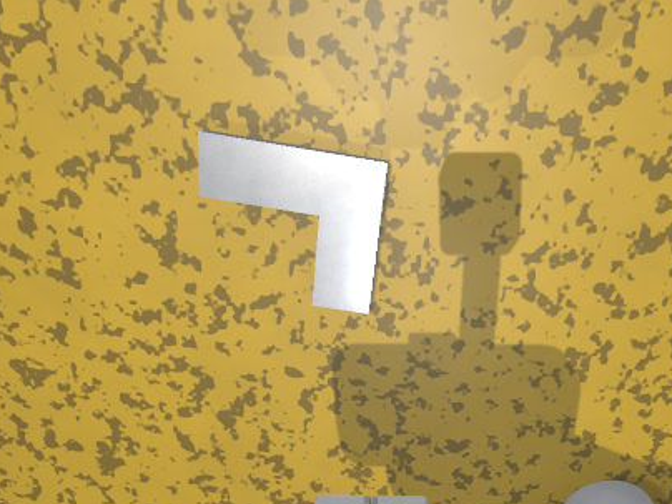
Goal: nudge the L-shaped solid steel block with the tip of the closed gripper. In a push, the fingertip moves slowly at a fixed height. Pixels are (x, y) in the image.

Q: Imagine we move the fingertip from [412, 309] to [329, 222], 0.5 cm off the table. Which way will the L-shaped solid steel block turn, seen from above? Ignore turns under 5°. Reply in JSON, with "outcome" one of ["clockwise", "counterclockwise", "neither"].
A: {"outcome": "clockwise"}
